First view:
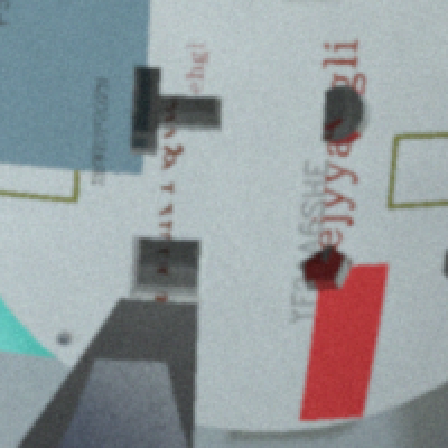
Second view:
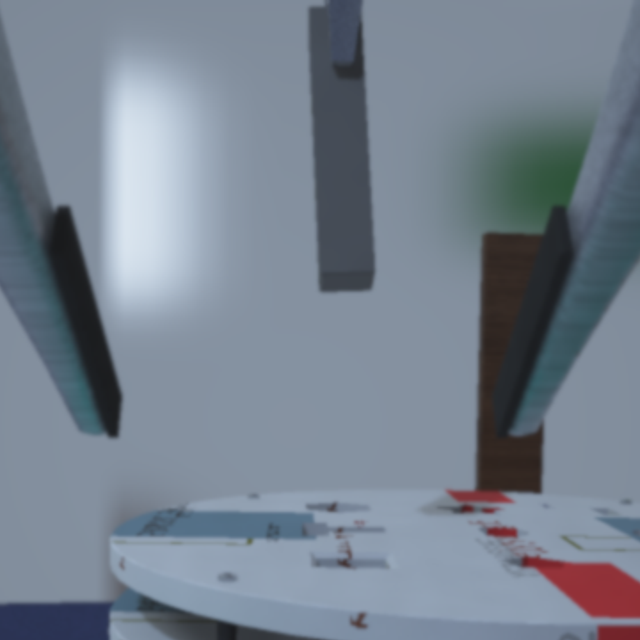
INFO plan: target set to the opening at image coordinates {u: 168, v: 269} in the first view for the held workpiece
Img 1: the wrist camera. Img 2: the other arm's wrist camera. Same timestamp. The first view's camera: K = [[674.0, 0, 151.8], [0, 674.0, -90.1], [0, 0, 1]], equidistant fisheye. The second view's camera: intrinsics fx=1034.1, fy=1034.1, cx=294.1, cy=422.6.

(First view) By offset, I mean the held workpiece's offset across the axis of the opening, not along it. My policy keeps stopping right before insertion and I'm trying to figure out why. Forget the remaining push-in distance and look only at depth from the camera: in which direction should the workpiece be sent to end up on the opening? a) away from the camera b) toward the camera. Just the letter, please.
a
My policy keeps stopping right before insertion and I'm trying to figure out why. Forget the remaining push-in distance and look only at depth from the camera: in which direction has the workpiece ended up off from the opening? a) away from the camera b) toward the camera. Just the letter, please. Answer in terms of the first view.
b
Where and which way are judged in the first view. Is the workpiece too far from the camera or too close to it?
Too close to the camera, by 18 mm.
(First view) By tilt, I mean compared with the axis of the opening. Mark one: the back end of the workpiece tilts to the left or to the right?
left
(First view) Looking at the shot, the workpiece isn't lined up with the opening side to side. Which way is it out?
Left
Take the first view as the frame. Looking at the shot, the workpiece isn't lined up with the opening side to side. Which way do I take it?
Right
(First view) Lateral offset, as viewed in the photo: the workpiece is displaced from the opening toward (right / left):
Left
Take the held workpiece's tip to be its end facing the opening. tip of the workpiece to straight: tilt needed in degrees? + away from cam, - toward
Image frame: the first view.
-15.2°
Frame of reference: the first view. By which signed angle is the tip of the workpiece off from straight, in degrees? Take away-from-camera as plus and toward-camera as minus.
+15.2°
